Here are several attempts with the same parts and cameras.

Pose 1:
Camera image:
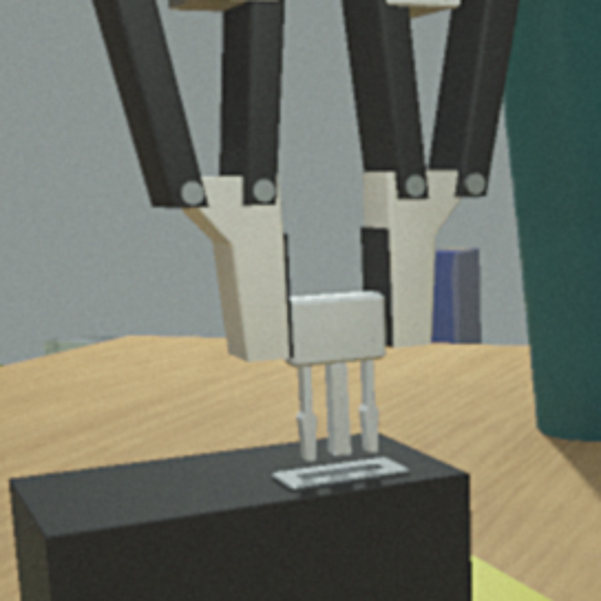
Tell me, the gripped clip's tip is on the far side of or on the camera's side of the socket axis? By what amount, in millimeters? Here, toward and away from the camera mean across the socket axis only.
0.0 mm

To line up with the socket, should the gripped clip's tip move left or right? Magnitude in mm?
0.0 mm

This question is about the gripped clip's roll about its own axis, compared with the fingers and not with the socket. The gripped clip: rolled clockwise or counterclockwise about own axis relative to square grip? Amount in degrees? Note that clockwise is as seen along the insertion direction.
0 deg

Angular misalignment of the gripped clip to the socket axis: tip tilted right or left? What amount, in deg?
0 deg
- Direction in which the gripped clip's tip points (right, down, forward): [0.02, 0.98, 0.20]

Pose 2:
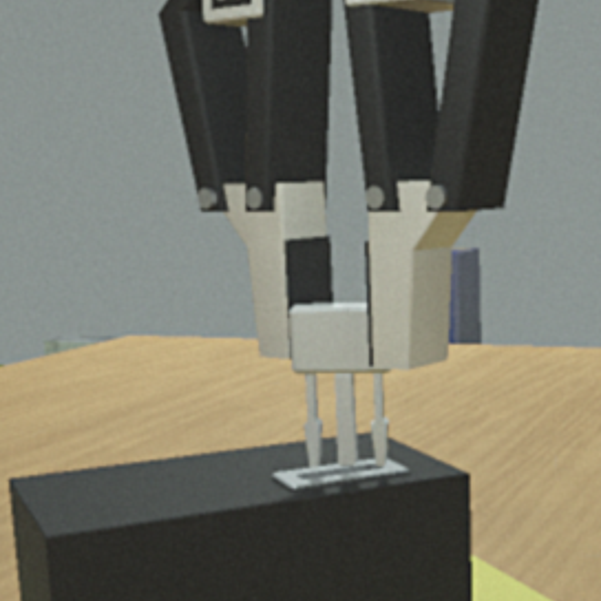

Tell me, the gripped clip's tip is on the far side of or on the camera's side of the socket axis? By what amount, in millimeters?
2.6 mm to the camera's side

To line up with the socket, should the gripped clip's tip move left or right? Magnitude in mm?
1.8 mm left

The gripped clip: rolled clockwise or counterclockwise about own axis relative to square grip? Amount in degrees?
31 deg counterclockwise

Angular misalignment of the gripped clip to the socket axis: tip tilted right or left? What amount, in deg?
0 deg
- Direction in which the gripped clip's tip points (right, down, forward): [0.02, 0.98, 0.20]

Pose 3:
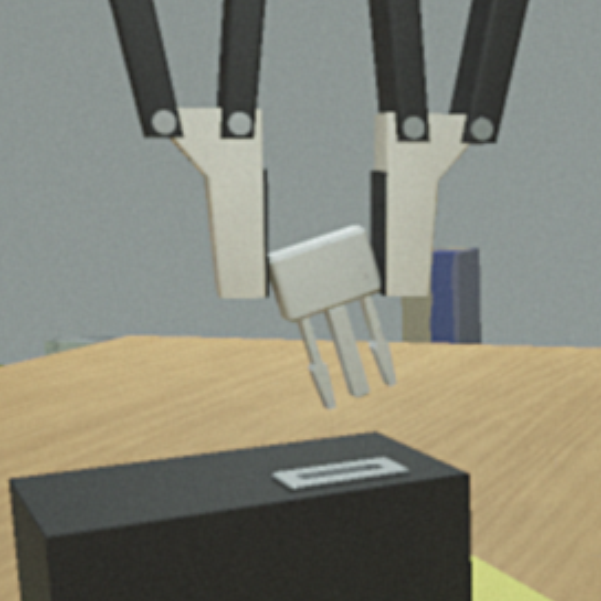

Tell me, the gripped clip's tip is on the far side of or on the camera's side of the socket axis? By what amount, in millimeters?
0.9 mm to the camera's side

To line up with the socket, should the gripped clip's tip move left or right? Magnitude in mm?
5.2 mm left

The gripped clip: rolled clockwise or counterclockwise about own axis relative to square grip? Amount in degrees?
10 deg counterclockwise

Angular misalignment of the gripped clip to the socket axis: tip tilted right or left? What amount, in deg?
14 deg right
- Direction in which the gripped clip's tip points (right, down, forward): [0.25, 0.92, 0.31]

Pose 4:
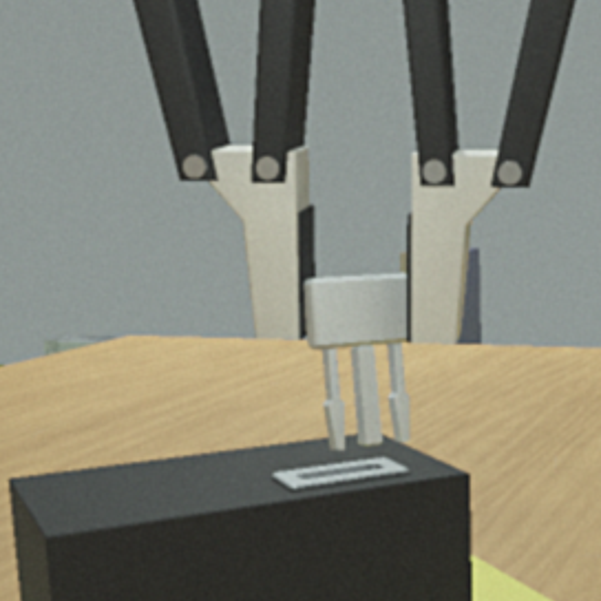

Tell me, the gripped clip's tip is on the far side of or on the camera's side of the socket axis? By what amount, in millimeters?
15.4 mm to the camera's side

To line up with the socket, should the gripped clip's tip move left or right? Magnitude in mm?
6.9 mm left

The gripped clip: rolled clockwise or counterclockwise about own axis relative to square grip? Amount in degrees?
31 deg counterclockwise

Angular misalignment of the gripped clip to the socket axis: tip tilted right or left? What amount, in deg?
3 deg right
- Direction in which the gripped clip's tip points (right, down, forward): [0.08, 0.99, 0.07]

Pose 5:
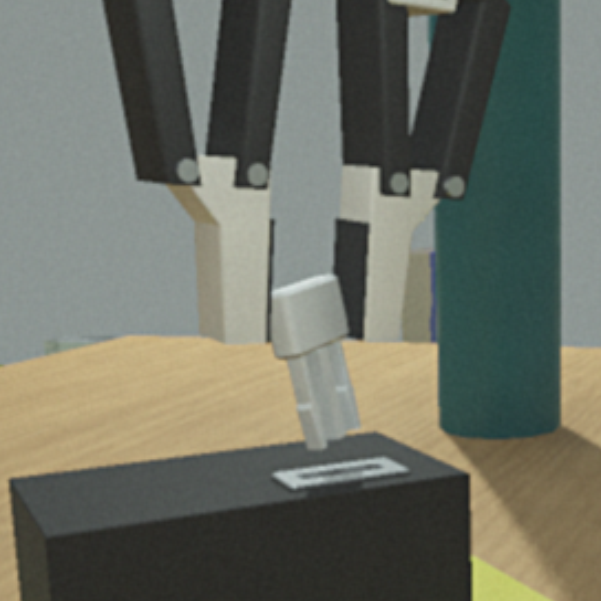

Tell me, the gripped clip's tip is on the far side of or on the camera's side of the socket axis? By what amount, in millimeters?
2.6 mm to the far side

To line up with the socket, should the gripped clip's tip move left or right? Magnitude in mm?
0.9 mm right

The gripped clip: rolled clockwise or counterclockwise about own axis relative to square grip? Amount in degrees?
29 deg counterclockwise

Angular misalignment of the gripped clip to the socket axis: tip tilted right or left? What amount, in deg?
10 deg right
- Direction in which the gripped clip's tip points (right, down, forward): [0.20, 0.96, 0.21]

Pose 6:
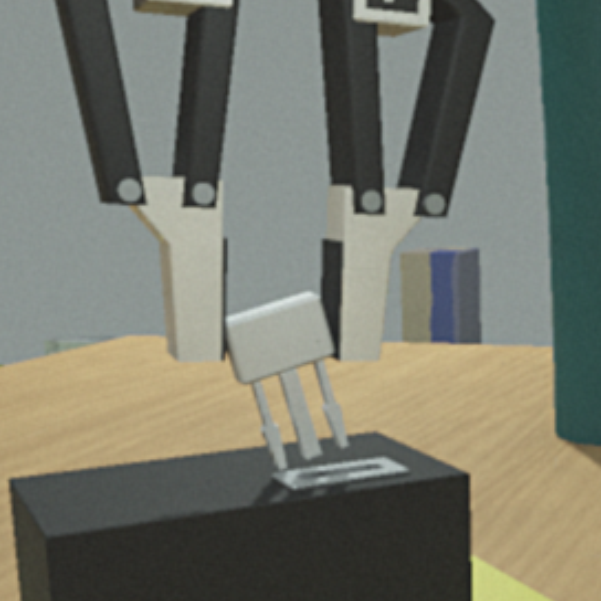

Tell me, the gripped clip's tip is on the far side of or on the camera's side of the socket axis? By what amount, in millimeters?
4.5 mm to the far side

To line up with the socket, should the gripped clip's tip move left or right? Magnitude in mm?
6.4 mm right

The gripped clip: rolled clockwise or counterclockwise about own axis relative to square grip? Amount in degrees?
0 deg

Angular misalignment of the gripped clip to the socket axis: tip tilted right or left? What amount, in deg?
13 deg right
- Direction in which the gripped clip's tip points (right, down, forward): [0.24, 0.93, 0.30]

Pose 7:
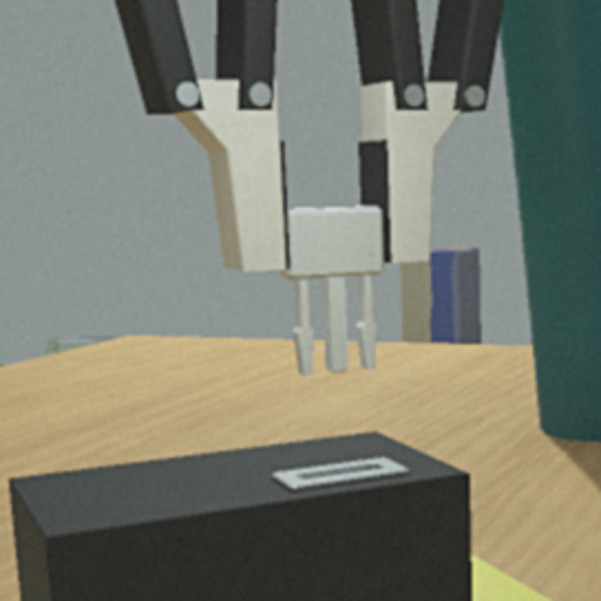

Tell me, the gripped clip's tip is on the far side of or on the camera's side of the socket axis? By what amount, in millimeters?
0.1 mm to the far side

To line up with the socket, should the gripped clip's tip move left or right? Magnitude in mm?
0.2 mm left

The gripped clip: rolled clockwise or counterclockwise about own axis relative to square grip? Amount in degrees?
0 deg

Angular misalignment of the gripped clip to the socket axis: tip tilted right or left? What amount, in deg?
0 deg
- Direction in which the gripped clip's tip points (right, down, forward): [0.02, 0.98, 0.20]

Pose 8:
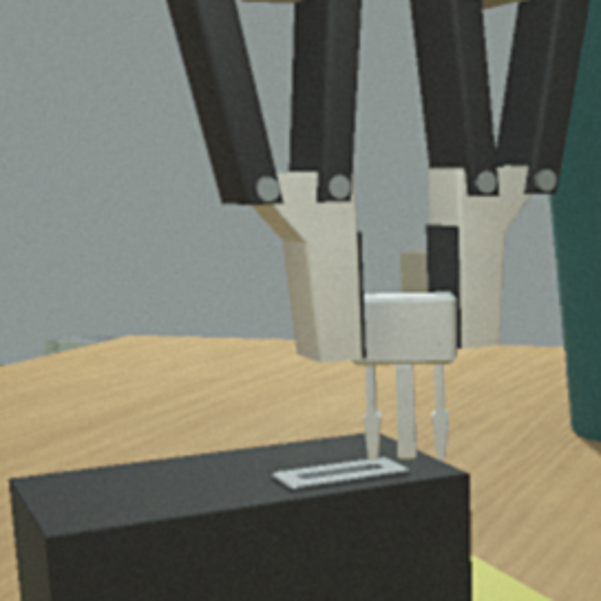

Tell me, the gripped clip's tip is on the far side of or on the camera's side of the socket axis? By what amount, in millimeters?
8.0 mm to the camera's side

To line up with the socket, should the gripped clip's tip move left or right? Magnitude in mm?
15.3 mm left

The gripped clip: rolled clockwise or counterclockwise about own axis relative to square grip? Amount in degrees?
30 deg clockwise

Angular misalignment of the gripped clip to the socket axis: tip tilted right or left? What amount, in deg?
0 deg
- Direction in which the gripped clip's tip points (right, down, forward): [0.02, 0.98, 0.20]
